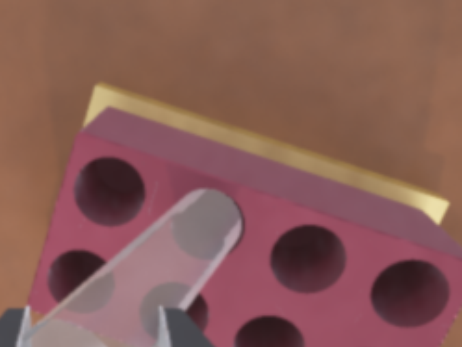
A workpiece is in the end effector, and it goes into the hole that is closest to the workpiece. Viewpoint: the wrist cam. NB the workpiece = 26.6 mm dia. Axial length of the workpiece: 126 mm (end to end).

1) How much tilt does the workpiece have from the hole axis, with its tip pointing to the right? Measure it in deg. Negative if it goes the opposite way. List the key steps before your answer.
Tip at x=208, y=220
50 mm back along its center line: x=169, y=263
If it were straight, that would be at x=207, y=266
The difference has a component of 38.4 px to the left
At about 3.07 px/mm, that's 38.4 / 3.07 = 12.5 mm
Its tail end leans asin(12.5 / 50) = 14° that way, so its tip points to the right
Answer: 14
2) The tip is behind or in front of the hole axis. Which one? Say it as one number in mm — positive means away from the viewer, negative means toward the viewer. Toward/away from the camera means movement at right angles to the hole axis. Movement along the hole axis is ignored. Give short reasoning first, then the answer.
Tip at x=208, y=220, hole at x=207, y=225
Gap along the axis ≈ 7.2 mm
Pushed straight in, it lands at x=208, y=215
Its miss has a component of 10.3 px toward the viewer
Scale that way ≈ 2.34 px/mm
Offset = 10.3 / 2.34 = 4.4 mm
Answer: -4.4
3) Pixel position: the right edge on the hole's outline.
x=245, y=226
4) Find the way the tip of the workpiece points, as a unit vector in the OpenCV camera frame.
[0.40, -0.28, 0.87]
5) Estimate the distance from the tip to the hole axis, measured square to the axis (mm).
4.4
